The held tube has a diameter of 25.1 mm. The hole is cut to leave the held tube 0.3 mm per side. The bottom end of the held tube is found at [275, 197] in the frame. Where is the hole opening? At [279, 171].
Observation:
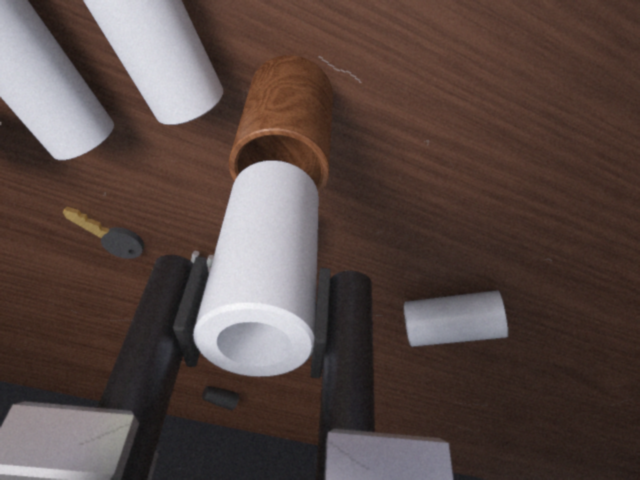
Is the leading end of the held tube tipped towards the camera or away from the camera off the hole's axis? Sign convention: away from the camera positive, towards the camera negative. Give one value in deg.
+7

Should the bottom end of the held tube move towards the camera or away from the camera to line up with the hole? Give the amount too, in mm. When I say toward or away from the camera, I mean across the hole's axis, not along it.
1.5 mm towards

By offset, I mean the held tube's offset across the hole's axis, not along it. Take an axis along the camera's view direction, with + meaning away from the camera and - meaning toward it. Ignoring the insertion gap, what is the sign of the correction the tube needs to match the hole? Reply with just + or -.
-

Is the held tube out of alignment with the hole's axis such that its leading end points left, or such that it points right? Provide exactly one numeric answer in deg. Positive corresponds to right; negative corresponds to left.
-1
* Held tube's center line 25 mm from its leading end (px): [266, 257]
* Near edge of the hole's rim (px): [284, 137]
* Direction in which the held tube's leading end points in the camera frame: [0.01, -0.66, 0.75]
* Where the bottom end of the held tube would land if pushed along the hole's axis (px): [279, 175]
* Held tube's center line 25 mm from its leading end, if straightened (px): [264, 264]
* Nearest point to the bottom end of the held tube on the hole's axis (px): [275, 194]
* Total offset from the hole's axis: 1.5 mm
